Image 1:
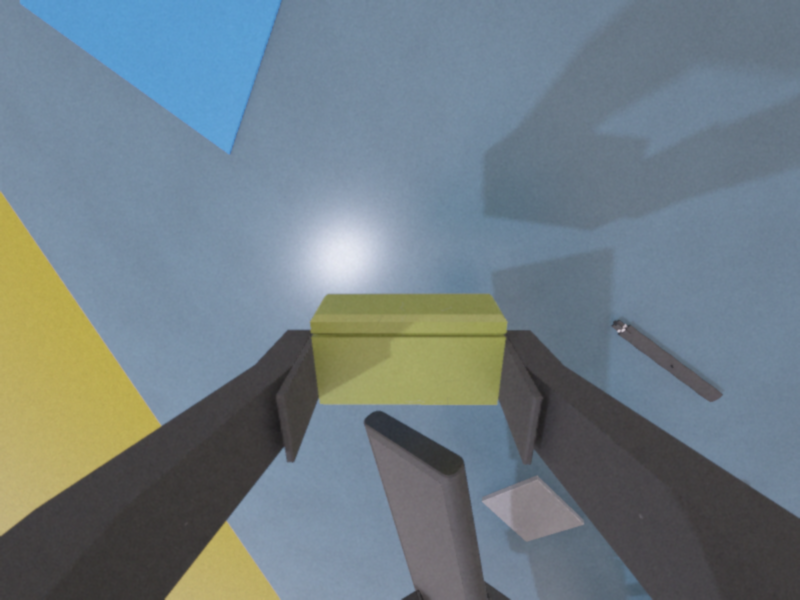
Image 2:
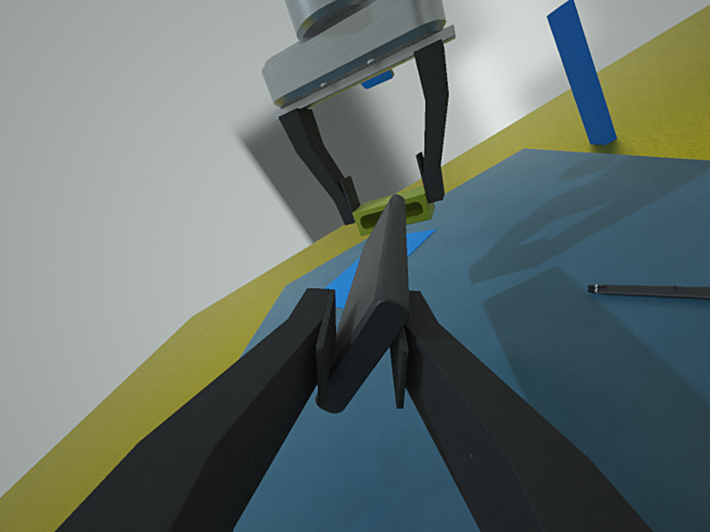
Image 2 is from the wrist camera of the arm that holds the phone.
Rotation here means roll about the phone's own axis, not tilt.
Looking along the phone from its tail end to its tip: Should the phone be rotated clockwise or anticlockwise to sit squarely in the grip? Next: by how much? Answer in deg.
Anticlockwise, 26°

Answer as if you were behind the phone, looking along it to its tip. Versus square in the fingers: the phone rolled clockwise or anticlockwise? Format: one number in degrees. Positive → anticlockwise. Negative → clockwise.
-26

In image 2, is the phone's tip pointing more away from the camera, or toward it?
Away

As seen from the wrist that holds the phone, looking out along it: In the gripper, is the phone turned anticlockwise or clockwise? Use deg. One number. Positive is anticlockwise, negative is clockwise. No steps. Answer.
-26
